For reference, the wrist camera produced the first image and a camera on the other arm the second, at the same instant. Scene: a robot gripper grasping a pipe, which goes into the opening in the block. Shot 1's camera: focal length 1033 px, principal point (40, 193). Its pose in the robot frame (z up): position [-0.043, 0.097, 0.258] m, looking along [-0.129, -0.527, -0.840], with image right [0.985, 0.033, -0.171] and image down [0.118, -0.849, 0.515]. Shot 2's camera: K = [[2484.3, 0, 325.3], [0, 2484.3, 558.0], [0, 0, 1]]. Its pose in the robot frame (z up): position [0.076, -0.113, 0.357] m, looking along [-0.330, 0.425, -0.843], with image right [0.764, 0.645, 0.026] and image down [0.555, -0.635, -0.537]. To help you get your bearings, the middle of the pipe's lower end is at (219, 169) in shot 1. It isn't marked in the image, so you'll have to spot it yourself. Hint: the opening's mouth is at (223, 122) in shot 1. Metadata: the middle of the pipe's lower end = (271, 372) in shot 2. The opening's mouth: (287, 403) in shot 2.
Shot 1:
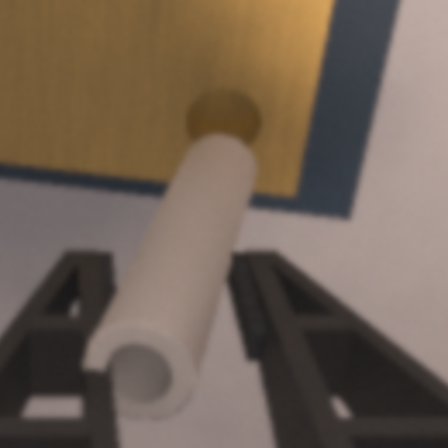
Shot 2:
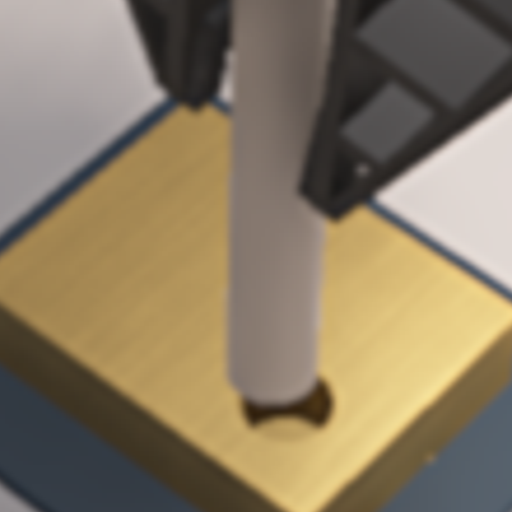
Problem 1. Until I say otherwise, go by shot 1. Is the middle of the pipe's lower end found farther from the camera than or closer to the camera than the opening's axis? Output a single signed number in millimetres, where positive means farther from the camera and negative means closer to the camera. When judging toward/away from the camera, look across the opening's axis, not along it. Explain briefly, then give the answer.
Shot 1: tip at (219, 169), opening at (223, 122)
Shot 2: tip at (271, 372), opening at (287, 403)
Let g be the gap along the axis, d the offset away from shot 1's camera, and s the offset to the right in shot 1
s ≈ -0.2 mm
In shot 1 it looks 7.0 mm out along the axis: 0.46 g + 0.89 d = 7.0
In shot 2 it looks 3.5 mm out along the axis: 0.59 g - 0.66 d - 0.46 s = 3.5
Solving: g = 9.2 mm, d = 3.1 mm
So: 3.1

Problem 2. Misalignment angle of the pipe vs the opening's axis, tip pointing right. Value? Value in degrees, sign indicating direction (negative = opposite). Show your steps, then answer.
Tip at (219, 169)
50 mm back along its center line: (159, 321)
If it were straight, that would be at (207, 399)
The difference has a component of 51.1 px left
At about 9.49 px/mm, that's 51.1 / 9.49 = 5.4 mm
Its rear end leans asin(5.4 / 50) = 6° that way, so its tip points right
So: 6

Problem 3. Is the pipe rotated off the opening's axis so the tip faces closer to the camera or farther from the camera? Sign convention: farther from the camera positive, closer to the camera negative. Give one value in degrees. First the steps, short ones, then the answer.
If it were straight, the pipe would be seen about 30° from end-on
It's seen about 20° from end-on
Its rear end leans 30 - 20 = 10° closer to the camera, so its tip points farther from the camera
So: 10

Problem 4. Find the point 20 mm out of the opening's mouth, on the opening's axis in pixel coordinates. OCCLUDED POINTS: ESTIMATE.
(219, 188)

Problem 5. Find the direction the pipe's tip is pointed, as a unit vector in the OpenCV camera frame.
[0.28, -0.34, 0.90]

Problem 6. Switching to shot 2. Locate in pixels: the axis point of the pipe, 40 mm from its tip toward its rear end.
(282, 87)

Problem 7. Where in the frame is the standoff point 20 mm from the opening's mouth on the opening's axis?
(289, 299)

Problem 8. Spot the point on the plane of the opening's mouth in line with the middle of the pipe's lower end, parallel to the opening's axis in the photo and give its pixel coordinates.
(270, 419)

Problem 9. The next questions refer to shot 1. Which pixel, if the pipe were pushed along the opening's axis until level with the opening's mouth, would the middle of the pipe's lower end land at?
(220, 140)
